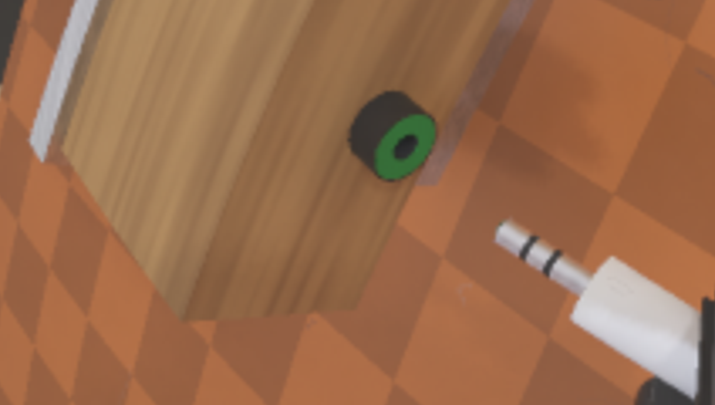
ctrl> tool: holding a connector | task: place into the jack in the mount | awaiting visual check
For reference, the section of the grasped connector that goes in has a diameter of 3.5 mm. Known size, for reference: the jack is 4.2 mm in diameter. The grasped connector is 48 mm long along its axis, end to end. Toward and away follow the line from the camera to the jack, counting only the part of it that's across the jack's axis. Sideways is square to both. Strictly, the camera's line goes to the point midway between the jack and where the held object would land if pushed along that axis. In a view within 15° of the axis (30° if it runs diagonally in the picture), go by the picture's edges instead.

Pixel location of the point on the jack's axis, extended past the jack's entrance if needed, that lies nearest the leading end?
x=498, y=229

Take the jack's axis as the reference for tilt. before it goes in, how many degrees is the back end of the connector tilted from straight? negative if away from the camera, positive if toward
-15.6°

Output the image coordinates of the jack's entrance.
x=405, y=147

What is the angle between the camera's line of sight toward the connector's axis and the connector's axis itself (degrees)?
75.0

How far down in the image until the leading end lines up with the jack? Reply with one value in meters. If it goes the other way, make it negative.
0.0003

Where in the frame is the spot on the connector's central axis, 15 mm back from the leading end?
x=599, y=293

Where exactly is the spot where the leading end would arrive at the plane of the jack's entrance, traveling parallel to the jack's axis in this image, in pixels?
x=406, y=145

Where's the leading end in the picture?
x=499, y=228

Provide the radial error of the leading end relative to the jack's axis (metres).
0.0003

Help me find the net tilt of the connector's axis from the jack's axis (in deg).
17.2
